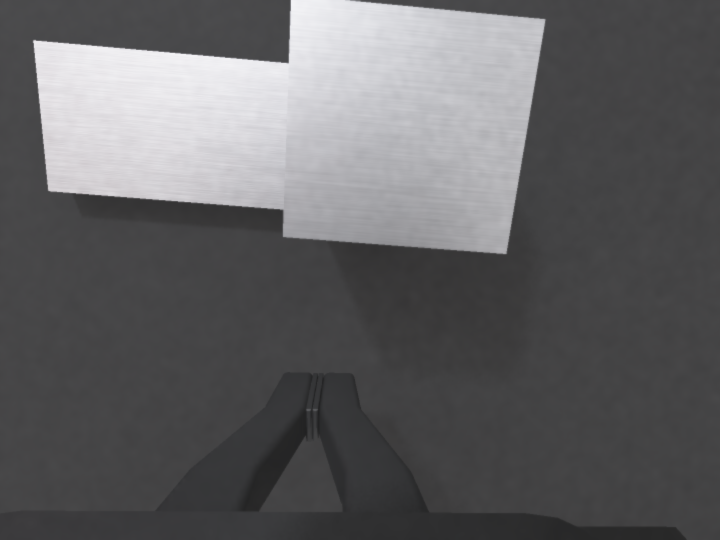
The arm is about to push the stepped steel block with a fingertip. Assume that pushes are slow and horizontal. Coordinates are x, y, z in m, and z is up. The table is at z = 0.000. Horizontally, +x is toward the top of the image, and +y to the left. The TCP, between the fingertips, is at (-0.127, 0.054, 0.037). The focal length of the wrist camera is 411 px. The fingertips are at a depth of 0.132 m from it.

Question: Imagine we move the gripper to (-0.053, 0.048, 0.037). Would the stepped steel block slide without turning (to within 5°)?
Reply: Yes

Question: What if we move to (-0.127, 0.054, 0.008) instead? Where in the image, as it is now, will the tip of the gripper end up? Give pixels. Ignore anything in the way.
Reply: (324, 347)

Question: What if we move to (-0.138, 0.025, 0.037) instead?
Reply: (407, 417)
